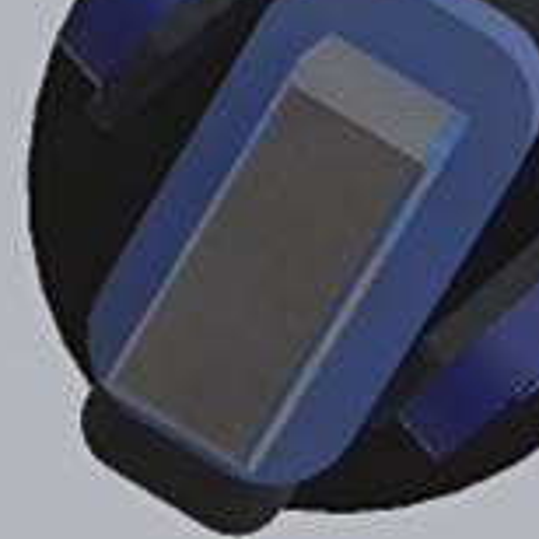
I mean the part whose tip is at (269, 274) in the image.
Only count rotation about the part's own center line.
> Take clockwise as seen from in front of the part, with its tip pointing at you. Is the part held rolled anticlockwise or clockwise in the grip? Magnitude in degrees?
anticlockwise, 16 degrees
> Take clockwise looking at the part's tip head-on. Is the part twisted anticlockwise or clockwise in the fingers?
anticlockwise
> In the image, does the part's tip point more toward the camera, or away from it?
toward
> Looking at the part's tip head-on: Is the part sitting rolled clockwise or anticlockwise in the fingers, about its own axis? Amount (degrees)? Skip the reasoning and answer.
anticlockwise, 16 degrees
